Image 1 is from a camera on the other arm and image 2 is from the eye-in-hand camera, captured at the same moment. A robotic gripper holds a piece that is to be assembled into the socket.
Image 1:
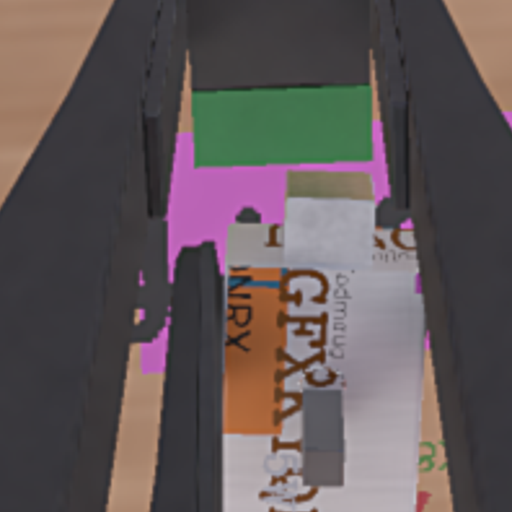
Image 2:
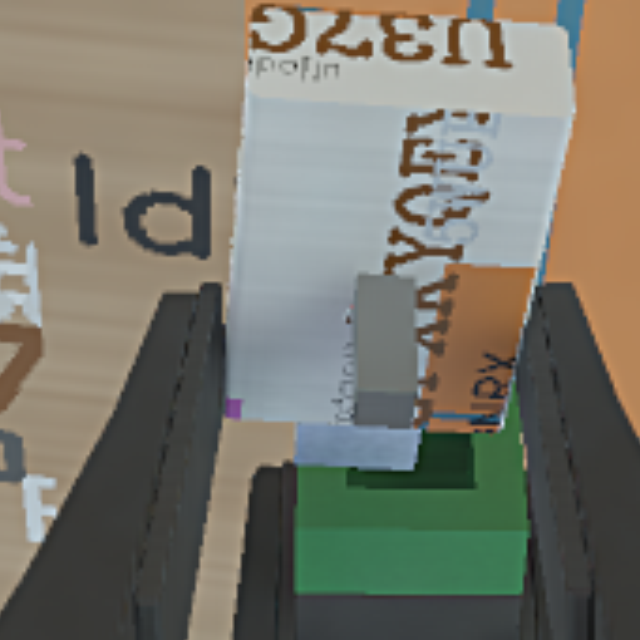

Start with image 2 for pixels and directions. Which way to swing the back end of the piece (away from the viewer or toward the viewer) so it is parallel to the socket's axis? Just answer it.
away
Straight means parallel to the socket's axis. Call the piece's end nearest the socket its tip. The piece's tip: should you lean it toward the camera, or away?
toward
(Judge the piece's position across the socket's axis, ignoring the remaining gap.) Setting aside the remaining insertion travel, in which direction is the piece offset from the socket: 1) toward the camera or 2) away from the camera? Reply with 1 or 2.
1
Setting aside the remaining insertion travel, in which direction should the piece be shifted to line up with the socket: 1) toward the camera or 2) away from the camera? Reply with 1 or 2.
2
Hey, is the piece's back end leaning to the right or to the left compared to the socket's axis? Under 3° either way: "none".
right
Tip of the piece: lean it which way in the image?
Right
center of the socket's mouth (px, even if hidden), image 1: (284, 128)
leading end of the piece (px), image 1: (330, 184)
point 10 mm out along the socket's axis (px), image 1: (287, 234)
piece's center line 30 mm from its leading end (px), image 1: (313, 505)
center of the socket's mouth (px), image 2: (410, 452)
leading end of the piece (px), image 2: (353, 435)
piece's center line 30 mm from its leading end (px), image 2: (405, 96)
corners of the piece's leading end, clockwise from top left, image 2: (295, 398), (411, 405), (413, 472), (293, 465)
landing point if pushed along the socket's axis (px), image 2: (352, 477)
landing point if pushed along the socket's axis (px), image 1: (328, 138)
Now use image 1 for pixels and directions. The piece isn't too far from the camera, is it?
No, it isn't.
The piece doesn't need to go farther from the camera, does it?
Yes, it does.
